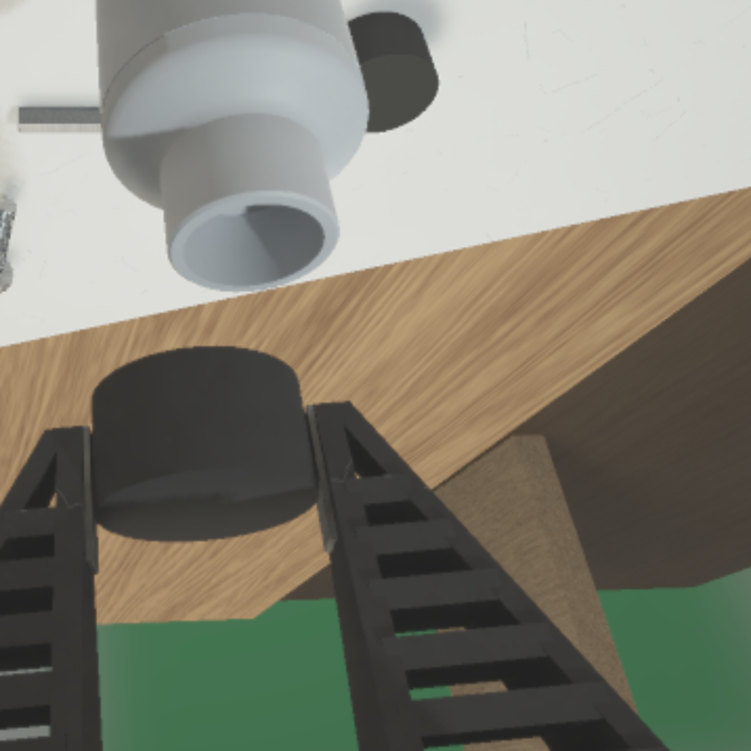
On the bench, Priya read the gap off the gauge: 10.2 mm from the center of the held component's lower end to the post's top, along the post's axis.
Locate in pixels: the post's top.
(253, 247)

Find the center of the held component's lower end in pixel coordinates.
(195, 394)

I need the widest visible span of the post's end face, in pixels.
167 px

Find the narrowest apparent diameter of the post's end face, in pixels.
93 px

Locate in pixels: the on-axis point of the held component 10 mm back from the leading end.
(203, 470)

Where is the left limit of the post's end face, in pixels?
(171, 258)

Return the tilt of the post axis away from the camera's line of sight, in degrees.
56°

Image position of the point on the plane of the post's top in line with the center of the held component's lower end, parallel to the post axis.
(187, 324)

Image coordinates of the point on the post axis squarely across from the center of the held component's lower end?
(266, 323)

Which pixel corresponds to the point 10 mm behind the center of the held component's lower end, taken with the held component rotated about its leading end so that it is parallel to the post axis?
(203, 470)

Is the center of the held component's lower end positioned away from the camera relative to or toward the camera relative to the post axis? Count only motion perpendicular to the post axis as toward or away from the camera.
Away

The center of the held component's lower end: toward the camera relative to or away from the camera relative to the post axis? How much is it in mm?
Away, 16.0 mm

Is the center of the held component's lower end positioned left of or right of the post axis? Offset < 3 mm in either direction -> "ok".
Left

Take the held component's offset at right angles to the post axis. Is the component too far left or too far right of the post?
left

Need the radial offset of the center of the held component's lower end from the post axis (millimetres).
18.6 mm

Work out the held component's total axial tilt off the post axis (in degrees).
0°
